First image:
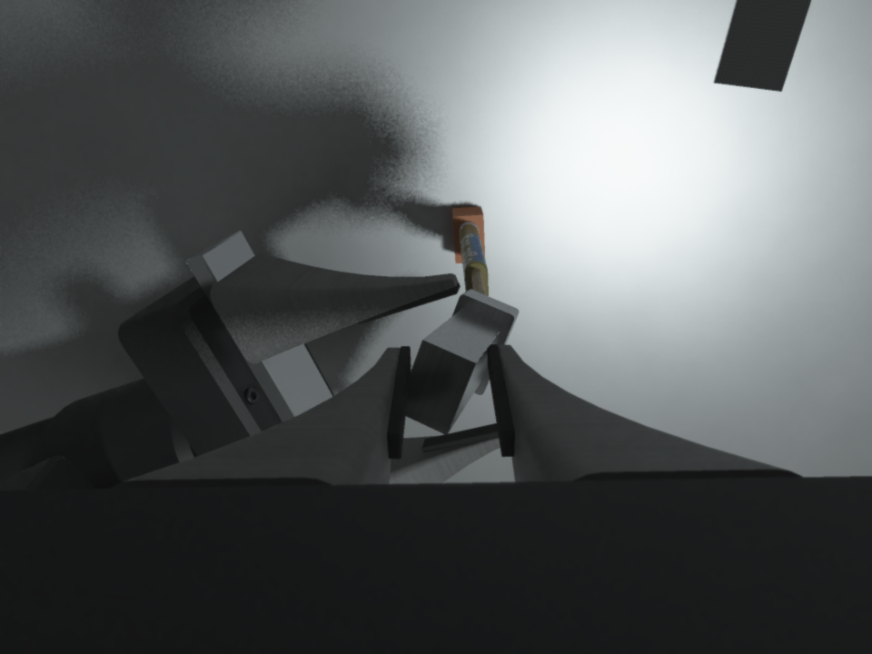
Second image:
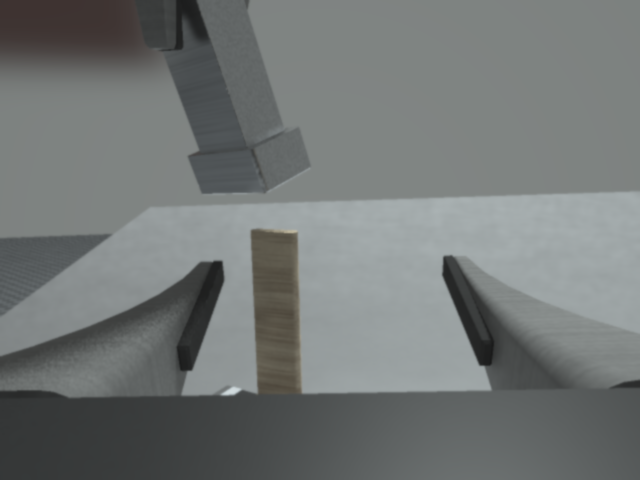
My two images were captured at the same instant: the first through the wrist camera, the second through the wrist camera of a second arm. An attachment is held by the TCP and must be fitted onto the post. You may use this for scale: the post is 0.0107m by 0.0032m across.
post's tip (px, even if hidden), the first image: (484, 330)
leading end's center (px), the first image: (478, 337)
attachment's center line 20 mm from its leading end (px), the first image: (460, 358)
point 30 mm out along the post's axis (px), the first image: (494, 383)
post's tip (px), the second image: (273, 230)
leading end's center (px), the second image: (255, 181)
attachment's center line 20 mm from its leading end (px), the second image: (222, 86)
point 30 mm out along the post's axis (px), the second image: (268, 85)
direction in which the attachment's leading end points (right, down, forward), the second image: [0.28, 0.89, 0.35]
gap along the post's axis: 10.6 mm
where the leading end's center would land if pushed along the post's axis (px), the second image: (257, 231)
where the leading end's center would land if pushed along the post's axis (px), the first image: (476, 321)
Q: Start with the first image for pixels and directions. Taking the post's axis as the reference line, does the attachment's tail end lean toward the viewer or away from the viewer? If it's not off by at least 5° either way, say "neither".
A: toward
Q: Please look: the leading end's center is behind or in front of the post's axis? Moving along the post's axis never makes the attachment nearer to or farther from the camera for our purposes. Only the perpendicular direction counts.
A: in front
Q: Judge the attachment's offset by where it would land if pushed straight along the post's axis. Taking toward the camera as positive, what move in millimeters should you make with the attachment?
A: -3.0 mm
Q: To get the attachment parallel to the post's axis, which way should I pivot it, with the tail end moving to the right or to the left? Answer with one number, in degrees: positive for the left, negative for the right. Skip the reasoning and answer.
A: -13
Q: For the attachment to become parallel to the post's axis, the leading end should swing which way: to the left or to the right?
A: left
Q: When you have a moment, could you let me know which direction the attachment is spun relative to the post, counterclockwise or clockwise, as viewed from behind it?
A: Clockwise
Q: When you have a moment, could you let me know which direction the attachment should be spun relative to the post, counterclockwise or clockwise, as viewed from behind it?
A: Counterclockwise
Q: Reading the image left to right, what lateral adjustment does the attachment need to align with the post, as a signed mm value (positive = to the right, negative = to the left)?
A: +1.9 mm
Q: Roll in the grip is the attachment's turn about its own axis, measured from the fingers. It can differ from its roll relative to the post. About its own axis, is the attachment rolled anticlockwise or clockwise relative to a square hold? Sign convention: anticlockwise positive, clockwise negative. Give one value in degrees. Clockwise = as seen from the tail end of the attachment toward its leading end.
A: -22
